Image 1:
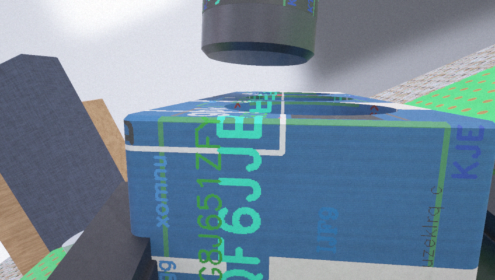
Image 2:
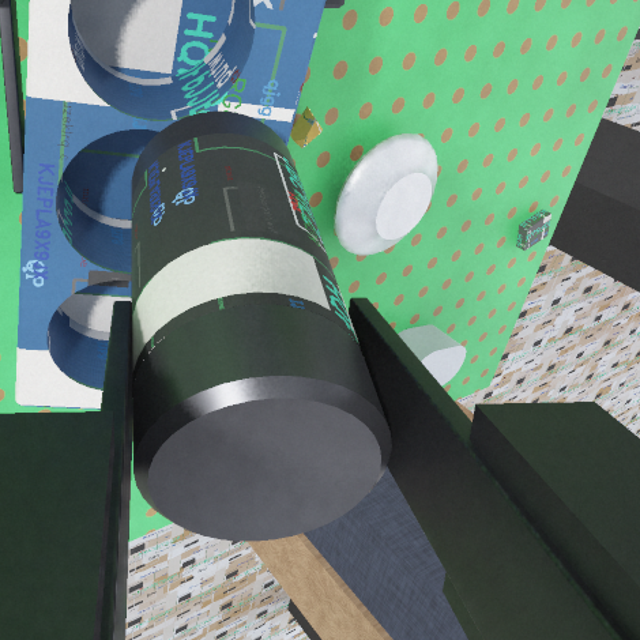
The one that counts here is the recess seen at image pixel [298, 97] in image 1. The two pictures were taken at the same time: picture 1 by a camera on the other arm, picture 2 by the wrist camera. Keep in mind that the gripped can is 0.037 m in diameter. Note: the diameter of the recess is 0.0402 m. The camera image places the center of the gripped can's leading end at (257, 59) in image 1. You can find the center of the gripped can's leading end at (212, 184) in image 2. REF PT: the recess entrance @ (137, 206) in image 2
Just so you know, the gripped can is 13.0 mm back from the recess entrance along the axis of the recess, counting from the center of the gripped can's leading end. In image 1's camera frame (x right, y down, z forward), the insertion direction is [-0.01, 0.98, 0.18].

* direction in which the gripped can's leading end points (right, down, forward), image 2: [-0.05, -0.66, 0.75]
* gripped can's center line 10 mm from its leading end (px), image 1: (258, 28)

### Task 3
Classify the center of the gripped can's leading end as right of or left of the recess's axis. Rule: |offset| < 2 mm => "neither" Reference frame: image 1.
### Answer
left
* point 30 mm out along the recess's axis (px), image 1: (301, 14)
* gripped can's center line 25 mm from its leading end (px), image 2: (224, 248)

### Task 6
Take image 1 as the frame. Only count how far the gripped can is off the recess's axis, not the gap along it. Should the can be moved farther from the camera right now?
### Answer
Yes

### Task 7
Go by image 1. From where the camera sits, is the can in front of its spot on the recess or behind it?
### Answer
in front
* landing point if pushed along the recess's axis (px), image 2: (205, 160)

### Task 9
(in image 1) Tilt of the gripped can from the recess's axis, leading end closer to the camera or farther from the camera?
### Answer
closer
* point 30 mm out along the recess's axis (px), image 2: (145, 272)
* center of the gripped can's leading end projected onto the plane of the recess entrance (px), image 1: (256, 99)
